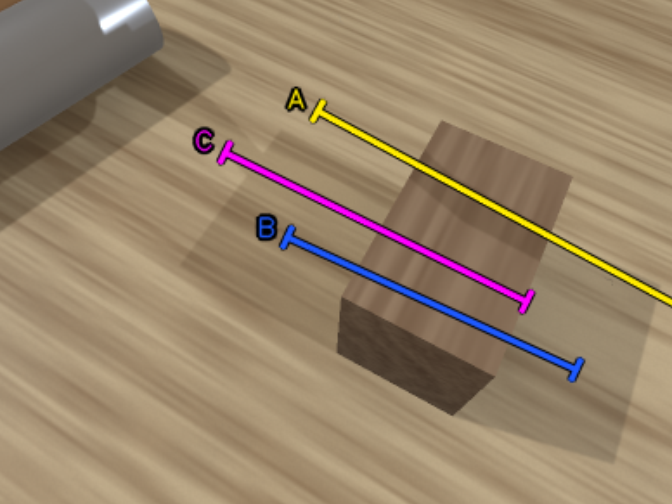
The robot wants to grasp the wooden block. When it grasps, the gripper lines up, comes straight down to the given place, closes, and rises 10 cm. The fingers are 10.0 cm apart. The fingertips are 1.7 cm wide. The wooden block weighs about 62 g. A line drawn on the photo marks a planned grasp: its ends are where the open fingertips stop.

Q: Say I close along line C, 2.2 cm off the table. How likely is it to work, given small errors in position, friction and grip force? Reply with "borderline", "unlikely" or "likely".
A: likely
